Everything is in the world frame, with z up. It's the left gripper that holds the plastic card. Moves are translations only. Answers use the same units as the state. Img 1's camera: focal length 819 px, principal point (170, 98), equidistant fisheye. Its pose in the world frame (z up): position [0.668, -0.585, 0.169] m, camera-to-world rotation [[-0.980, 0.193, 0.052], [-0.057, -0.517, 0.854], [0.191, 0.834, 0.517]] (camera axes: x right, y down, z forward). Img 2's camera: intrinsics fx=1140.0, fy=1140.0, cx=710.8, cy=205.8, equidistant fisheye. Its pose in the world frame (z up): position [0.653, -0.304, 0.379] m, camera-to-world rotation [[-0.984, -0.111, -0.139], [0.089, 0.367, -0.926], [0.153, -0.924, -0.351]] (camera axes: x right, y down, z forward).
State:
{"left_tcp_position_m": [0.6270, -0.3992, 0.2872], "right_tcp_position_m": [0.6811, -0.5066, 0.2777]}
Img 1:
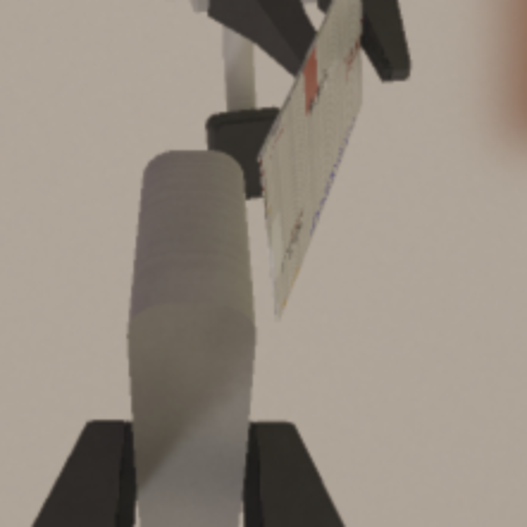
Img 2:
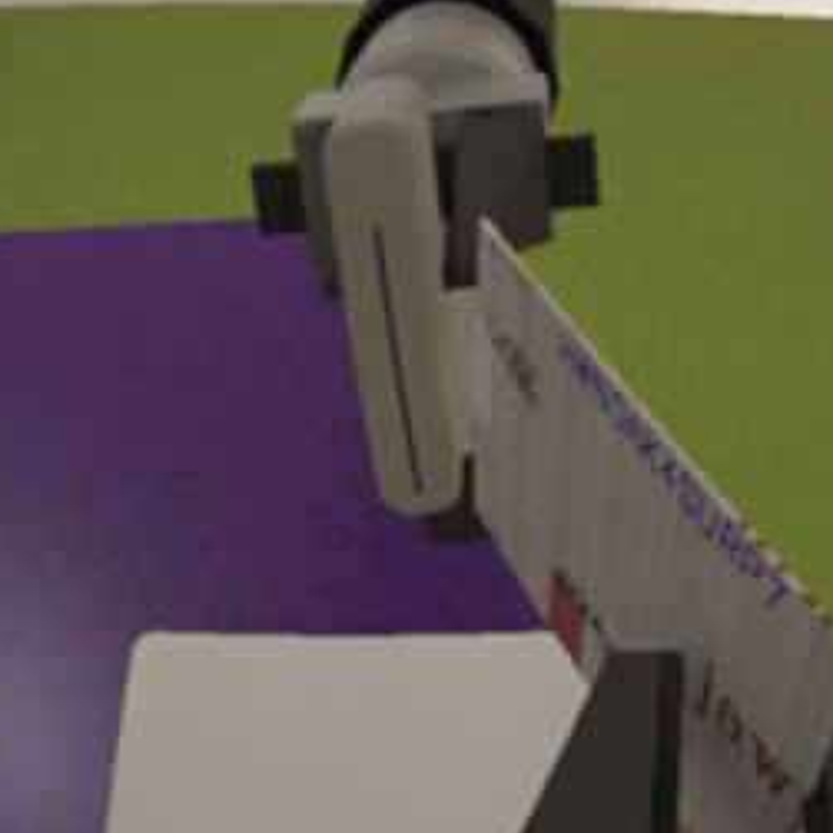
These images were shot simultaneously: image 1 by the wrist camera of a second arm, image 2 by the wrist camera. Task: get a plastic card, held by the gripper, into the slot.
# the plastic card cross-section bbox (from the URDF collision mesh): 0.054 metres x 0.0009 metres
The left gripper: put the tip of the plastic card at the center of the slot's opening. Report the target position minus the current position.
[0.0164, -0.0285, -0.0172]

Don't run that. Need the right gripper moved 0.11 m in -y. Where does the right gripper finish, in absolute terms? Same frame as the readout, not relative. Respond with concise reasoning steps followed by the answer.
Now at [0.6811, -0.5066, 0.2777]
Move by [0.0000, -0.1100, 0.0000]
x: 0.6811 + 0.0000 = 0.6811
y: -0.5066 - 0.1100 = -0.6166
z: 0.2777 + 0.0000 = 0.2777
Answer: [0.6811, -0.6166, 0.2777]
